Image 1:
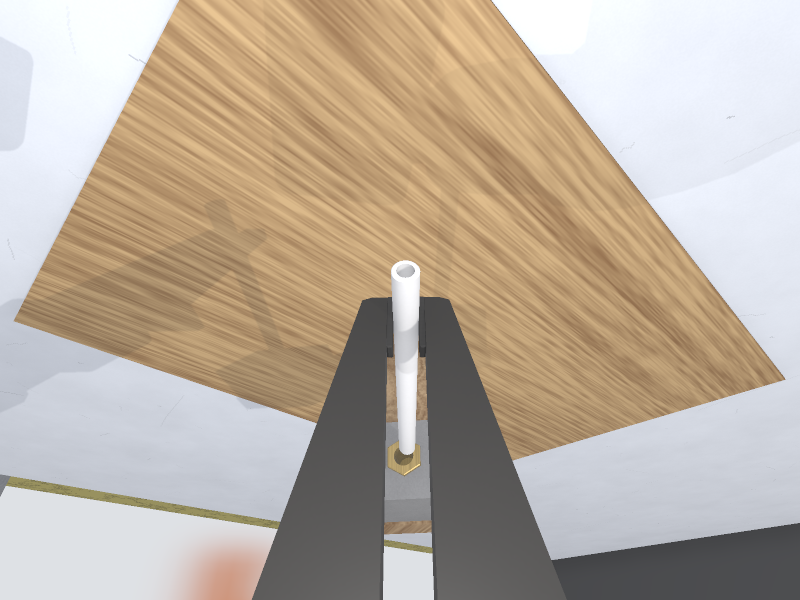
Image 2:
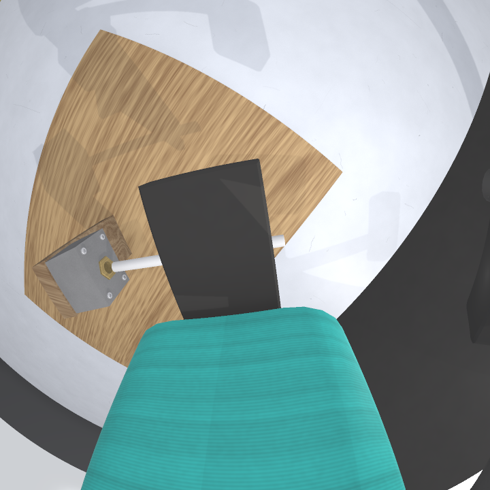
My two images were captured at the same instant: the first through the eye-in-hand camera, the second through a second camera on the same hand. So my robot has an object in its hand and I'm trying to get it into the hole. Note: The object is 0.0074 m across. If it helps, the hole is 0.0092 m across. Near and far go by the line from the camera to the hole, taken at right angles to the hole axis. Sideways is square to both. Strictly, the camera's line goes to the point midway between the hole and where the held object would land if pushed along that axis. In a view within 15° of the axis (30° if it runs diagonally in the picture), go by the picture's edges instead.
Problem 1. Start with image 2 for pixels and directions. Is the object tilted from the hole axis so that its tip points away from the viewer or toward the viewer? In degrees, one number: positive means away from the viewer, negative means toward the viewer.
-2.6

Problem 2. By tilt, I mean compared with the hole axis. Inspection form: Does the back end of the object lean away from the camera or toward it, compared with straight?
The back end leans 2.6° away from the camera.

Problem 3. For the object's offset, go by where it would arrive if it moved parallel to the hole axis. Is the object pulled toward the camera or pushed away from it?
pushed

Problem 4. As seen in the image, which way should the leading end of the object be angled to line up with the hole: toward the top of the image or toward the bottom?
bottom

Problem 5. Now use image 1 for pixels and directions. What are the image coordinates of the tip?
(407, 446)

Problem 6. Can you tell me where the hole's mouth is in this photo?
(403, 455)

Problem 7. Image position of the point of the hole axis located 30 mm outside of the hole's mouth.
(392, 430)

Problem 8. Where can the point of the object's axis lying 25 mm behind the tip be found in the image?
(406, 425)

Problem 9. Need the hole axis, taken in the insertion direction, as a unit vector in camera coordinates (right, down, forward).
[0.16, 0.61, 0.78]

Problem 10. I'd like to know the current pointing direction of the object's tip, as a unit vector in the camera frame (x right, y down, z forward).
[0.02, 0.62, 0.79]

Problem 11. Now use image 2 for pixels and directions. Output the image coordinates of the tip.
(114, 267)

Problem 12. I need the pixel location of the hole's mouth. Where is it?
(108, 267)

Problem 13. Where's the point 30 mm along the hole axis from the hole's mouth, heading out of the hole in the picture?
(138, 256)

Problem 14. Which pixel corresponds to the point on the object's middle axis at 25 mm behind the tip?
(142, 262)

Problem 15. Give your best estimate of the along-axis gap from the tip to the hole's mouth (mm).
3 mm

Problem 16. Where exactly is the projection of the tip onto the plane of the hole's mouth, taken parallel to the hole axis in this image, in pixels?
(111, 268)

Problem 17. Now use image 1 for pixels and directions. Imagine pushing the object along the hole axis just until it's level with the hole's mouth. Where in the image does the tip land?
(408, 449)

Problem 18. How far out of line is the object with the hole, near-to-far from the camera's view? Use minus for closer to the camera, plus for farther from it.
+2 mm

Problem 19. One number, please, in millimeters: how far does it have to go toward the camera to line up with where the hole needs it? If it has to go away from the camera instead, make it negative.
+2 mm
